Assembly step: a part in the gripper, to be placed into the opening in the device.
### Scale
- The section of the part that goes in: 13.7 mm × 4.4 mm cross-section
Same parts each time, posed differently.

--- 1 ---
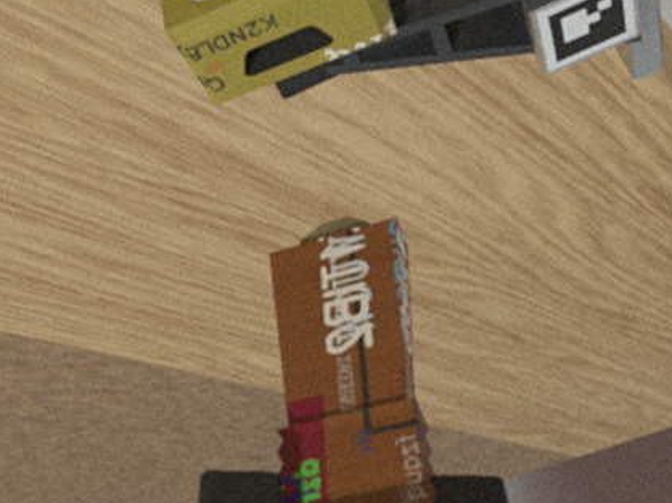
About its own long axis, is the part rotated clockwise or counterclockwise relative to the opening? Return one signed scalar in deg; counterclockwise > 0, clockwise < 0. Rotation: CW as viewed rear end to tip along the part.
-2

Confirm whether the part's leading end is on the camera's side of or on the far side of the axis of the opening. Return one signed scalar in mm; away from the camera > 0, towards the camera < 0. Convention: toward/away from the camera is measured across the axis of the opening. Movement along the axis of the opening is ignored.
+9.6
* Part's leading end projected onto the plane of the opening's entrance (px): (305, 85)

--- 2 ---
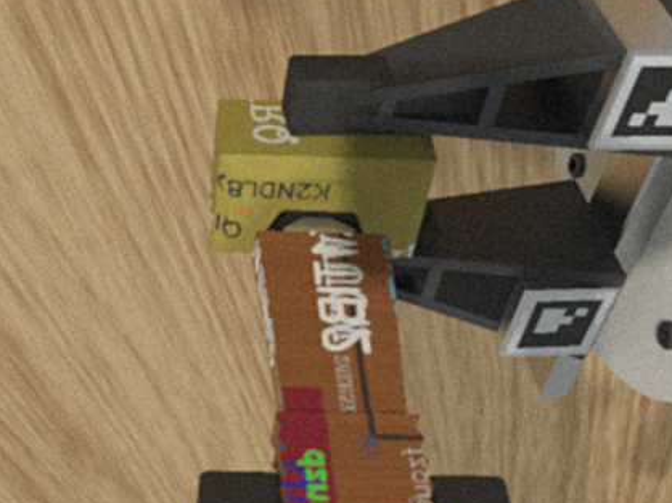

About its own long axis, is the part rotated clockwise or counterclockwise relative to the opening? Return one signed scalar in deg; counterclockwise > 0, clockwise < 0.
0

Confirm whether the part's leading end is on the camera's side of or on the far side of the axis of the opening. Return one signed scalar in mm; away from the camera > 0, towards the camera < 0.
-0.8
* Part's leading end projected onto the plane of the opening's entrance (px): (316, 221)

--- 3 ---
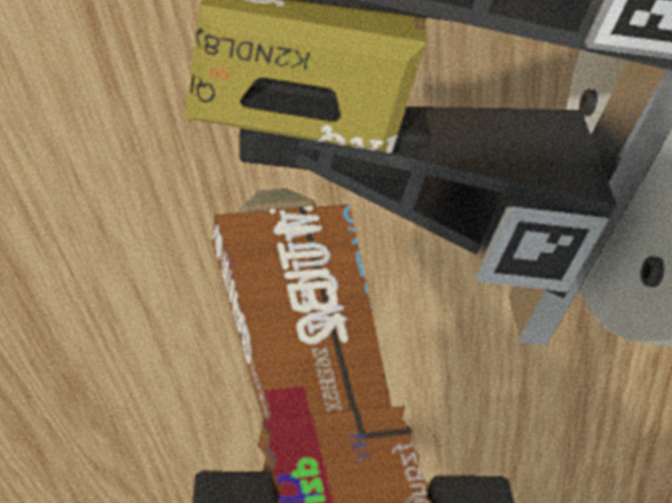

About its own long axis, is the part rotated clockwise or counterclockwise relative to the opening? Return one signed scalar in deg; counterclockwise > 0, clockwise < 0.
+4

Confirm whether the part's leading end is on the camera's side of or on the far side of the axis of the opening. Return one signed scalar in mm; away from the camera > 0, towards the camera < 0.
+9.9
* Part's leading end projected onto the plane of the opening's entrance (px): (276, 151)

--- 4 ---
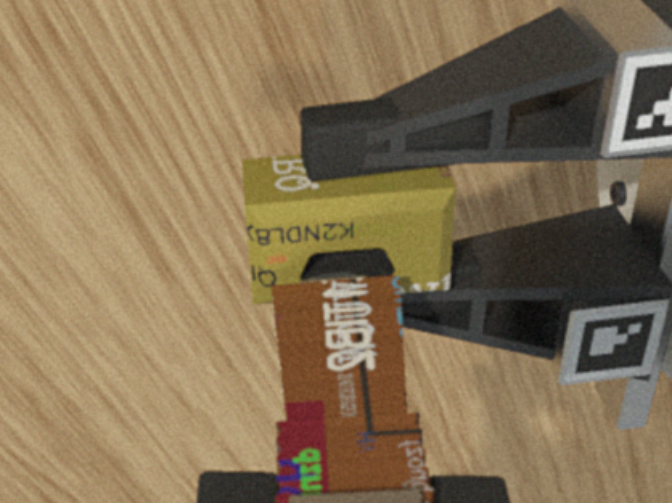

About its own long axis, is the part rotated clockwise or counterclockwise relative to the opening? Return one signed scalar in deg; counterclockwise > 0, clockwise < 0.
+2

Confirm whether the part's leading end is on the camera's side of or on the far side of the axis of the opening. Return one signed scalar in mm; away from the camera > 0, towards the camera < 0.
+1.9
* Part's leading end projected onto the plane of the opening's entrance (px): (333, 276)

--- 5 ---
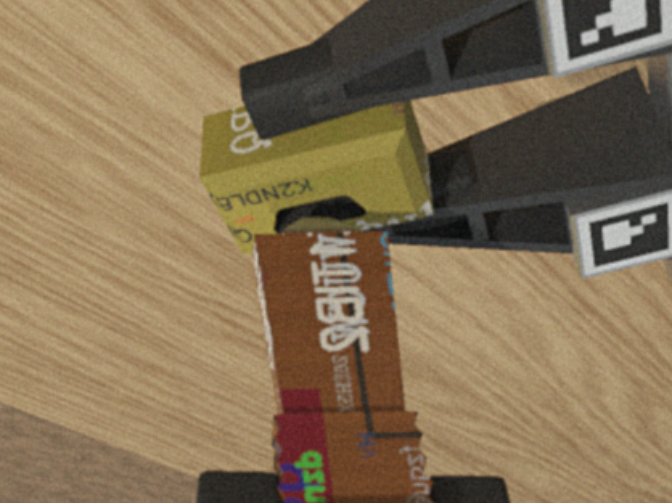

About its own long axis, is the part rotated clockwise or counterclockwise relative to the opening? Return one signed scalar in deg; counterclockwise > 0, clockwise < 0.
-21

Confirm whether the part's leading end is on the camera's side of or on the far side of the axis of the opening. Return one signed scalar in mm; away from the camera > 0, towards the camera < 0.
-3.0
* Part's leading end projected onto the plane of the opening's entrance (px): (315, 201)

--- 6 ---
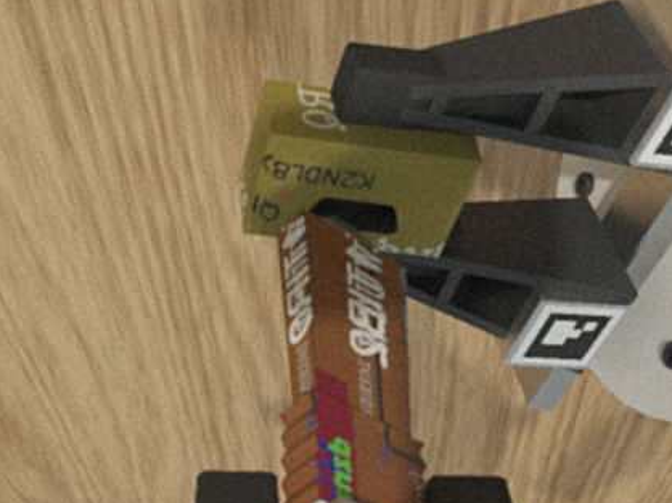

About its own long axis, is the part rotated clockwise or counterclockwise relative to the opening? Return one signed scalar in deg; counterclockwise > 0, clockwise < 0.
-24

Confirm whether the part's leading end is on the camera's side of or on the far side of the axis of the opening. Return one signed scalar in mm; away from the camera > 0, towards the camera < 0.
+1.0
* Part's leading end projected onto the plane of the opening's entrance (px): (340, 223)

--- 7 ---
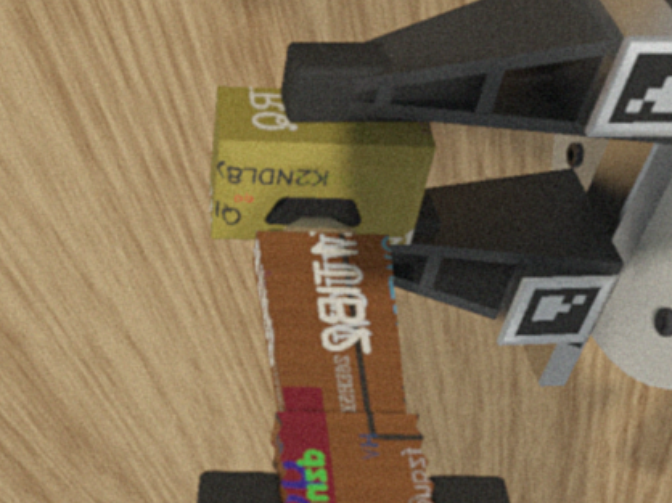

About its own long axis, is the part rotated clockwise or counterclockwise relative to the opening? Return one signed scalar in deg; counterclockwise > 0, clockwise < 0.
0

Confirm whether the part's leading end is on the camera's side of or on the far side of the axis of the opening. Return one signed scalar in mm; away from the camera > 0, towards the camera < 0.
0.0
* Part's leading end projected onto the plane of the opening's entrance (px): (314, 212)

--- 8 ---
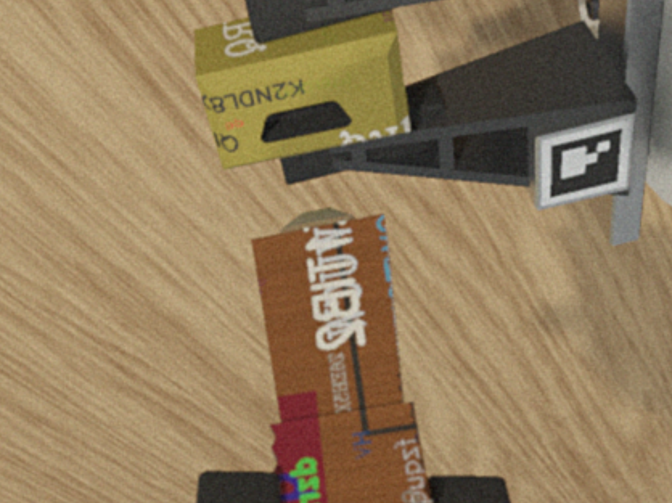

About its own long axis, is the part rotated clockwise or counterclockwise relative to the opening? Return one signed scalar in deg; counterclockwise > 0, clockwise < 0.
0

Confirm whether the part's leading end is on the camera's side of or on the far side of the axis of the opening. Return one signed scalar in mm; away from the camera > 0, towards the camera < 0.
+1.7
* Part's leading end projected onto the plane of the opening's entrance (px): (305, 129)
